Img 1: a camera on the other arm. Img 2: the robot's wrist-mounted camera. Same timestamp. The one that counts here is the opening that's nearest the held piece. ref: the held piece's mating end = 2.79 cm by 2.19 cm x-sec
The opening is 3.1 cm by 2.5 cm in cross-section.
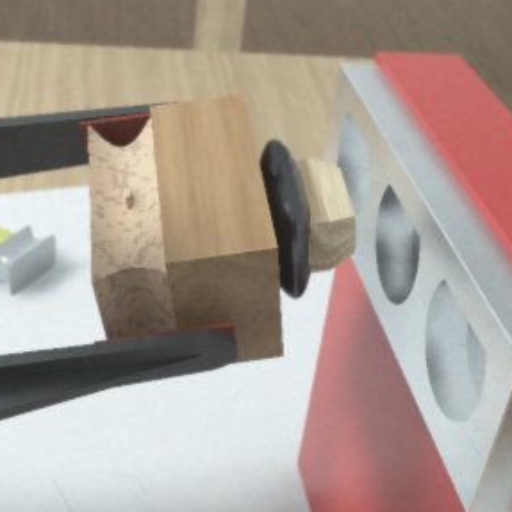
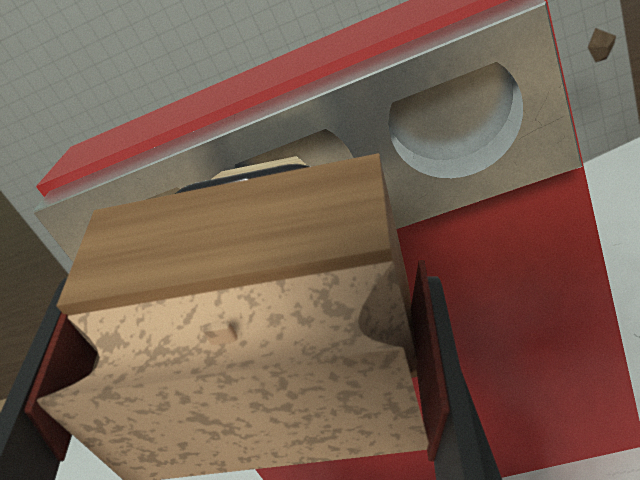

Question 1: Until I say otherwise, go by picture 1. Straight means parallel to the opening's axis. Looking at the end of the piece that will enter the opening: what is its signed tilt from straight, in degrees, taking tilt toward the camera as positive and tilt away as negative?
8°

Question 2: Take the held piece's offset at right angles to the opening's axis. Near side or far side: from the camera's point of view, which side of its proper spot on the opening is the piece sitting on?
Near side

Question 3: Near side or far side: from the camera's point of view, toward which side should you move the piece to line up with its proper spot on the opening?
Far side

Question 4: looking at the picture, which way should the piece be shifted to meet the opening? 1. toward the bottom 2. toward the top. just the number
1

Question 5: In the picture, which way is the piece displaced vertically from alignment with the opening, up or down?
Up

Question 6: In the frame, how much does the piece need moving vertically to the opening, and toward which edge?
8 mm, toward the bottom edge

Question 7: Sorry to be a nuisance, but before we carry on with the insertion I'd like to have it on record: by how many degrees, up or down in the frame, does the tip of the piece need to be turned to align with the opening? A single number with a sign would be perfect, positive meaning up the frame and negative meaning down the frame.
-8°
